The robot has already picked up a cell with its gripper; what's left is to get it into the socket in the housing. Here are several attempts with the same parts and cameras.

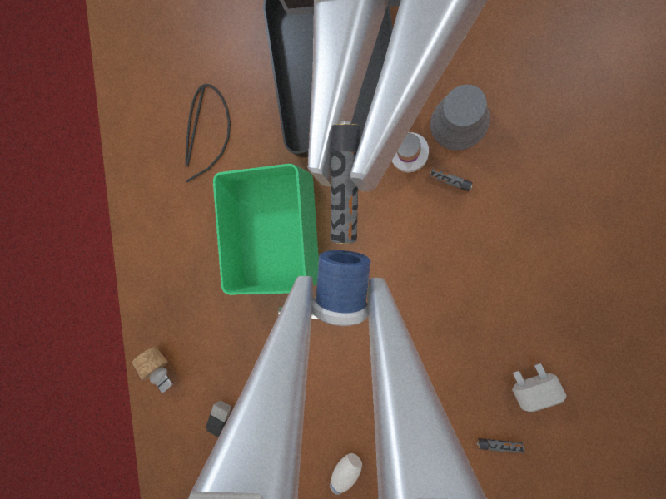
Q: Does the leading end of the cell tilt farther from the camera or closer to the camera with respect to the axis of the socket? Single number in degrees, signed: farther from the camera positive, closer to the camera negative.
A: -2

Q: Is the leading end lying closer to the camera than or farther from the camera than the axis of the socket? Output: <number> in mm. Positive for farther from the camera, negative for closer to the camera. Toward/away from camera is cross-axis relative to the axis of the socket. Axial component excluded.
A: 5.0

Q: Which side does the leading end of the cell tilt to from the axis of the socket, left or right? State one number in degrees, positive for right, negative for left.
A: 4

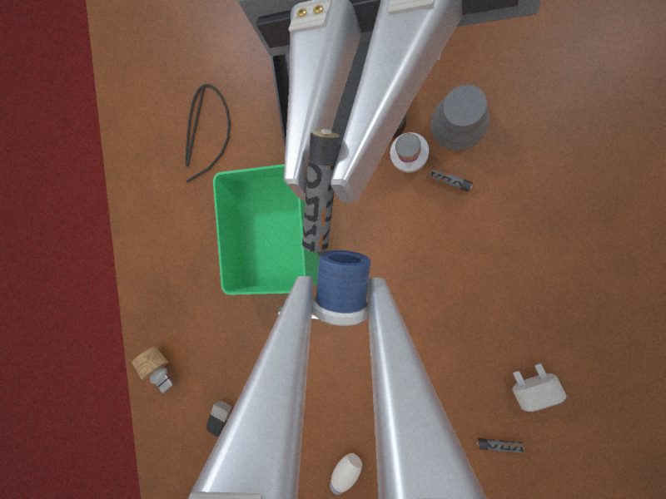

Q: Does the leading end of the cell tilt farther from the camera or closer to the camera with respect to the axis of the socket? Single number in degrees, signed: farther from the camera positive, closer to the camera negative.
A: 12

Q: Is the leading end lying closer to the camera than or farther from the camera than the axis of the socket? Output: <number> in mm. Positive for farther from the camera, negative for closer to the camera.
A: 4.8

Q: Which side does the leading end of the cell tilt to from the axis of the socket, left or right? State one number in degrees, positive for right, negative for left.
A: -2

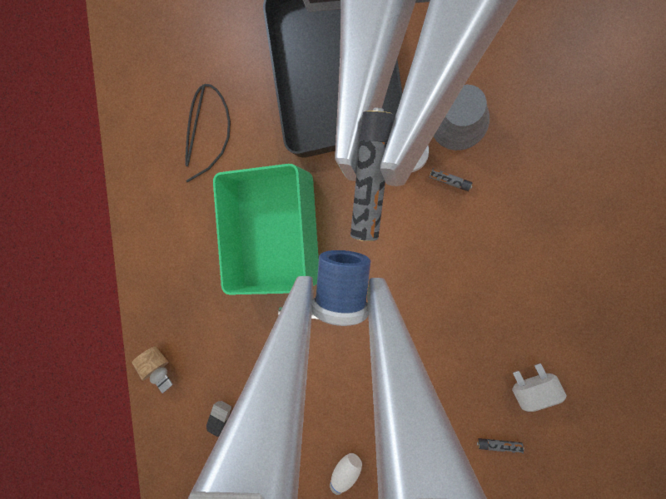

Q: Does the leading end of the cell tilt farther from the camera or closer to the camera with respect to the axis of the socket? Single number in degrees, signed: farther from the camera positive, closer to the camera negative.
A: 0

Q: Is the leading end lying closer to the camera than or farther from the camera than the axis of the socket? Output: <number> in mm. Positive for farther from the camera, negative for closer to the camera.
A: -3.0

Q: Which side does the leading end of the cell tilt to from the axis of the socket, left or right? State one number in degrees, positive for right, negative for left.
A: 0

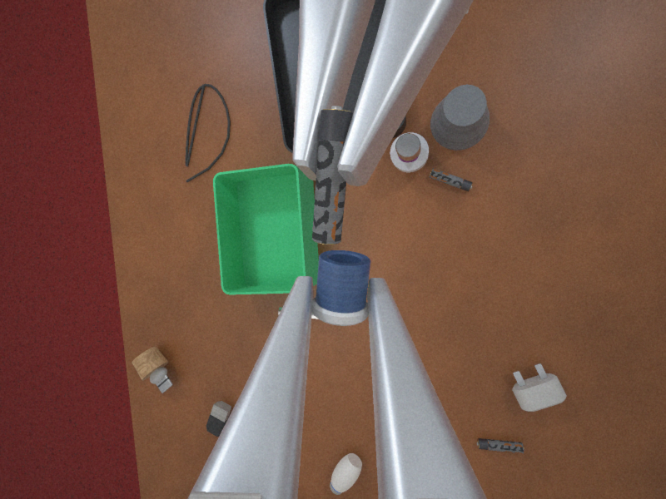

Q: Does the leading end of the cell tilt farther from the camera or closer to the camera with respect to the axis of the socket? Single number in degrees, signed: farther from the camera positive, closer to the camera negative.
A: 0

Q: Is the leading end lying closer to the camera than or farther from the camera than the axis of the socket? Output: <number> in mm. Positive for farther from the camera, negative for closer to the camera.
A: -8.7

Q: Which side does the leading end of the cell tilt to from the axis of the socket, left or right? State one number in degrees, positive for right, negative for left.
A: 0

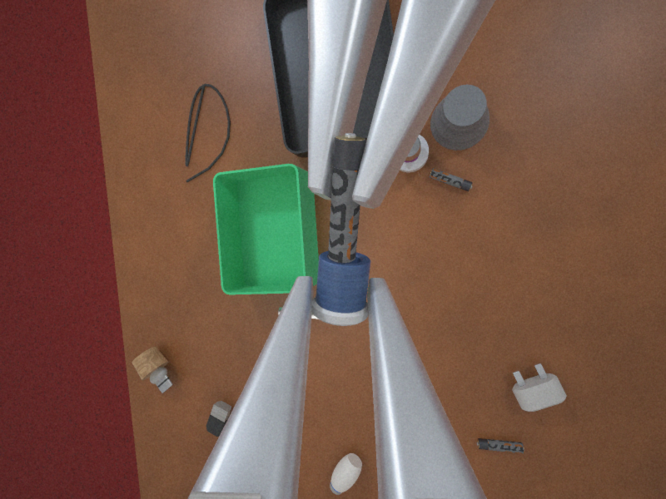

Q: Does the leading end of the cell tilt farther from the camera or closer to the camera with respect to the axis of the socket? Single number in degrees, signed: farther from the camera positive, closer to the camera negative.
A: 9

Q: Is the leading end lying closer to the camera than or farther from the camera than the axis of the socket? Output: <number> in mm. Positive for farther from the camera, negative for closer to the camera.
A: -3.1

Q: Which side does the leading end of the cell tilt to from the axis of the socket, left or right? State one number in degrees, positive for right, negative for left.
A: 1

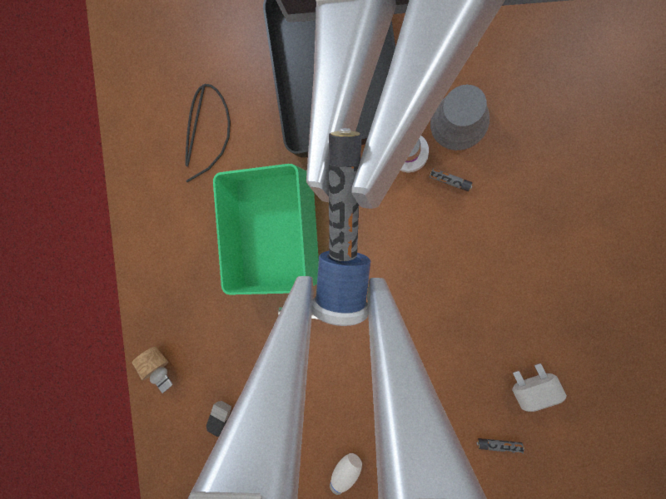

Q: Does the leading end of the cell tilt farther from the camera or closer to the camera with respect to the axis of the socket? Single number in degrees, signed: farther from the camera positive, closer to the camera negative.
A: 11

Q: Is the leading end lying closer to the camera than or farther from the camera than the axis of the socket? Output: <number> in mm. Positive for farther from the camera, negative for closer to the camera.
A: -5.0

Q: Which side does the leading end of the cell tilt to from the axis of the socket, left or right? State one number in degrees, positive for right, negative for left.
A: 4

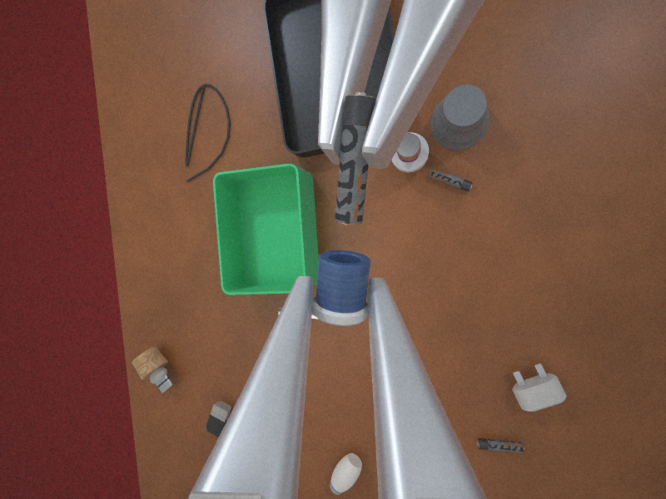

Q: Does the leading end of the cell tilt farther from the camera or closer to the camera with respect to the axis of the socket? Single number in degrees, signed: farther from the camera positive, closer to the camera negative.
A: 0

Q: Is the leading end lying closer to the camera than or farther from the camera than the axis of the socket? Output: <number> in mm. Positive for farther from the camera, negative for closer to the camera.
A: 0.0

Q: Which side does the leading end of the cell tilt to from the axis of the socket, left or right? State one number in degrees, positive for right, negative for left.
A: 0

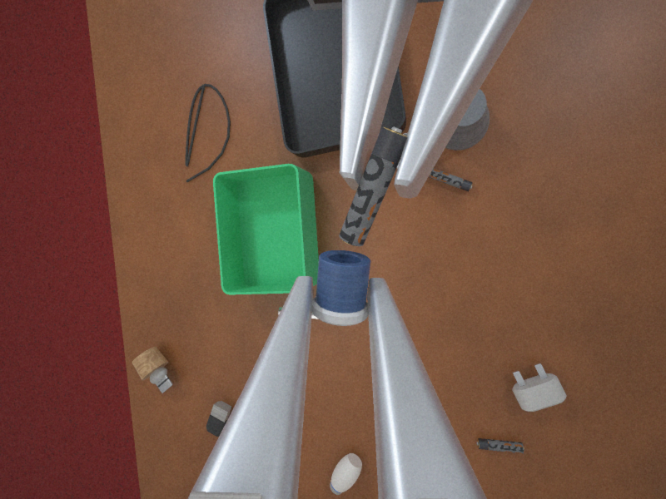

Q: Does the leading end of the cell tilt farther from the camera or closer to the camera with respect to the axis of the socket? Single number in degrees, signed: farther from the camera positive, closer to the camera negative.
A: 6

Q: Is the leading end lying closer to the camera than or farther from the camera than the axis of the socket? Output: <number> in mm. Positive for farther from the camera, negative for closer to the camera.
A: 5.0

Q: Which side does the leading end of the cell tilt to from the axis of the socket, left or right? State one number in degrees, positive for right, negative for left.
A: -16
